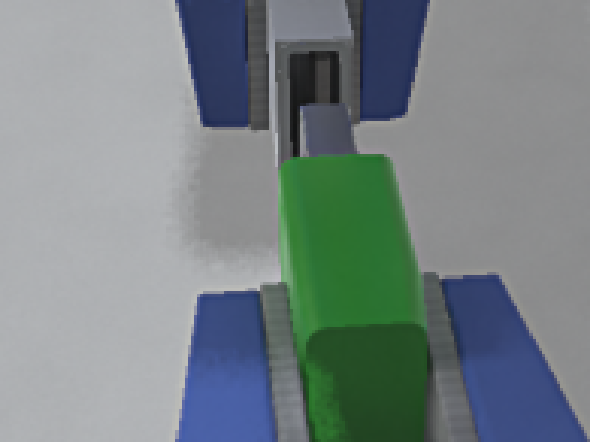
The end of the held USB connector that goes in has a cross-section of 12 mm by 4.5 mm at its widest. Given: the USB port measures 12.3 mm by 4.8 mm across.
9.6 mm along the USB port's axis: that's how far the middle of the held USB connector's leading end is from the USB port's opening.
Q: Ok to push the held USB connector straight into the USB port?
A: Yes. It's lined up and straight, so push it straight in.

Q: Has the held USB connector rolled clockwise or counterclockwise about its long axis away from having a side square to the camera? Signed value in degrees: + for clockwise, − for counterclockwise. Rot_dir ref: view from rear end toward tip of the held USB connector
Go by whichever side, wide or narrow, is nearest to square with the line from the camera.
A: 8

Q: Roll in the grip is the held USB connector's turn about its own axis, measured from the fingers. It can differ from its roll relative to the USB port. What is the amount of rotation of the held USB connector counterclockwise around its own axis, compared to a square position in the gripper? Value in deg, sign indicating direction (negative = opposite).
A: 0

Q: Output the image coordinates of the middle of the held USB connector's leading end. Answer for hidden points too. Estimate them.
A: (324, 159)

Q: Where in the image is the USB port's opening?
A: (315, 108)

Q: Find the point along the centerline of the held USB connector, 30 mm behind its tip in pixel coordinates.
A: (358, 358)

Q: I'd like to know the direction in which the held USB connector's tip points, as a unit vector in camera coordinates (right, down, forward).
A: [-0.13, -0.57, 0.81]

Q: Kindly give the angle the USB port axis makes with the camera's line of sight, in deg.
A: 30°

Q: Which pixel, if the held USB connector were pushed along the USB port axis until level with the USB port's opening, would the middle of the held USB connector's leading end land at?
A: (314, 108)

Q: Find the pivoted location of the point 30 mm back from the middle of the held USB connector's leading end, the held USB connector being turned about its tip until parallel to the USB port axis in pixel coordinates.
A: (359, 360)
